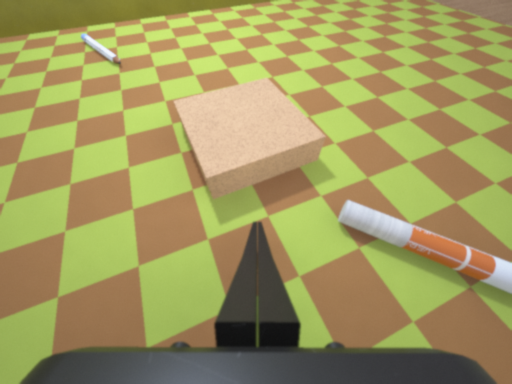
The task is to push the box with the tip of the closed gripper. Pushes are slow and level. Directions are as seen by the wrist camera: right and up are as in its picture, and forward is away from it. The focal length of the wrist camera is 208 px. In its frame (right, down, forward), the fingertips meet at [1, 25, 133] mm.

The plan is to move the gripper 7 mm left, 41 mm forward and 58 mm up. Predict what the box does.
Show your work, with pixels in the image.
The push goes from [257, 231] to [248, 152].
In the image, it goes mostly up.
The center of mass is at [244, 129].
The push's line passes through the center of mass.
Pushing up, through the center of mass, slides it with almost no turn.
Answer: It slides along with almost no turn.
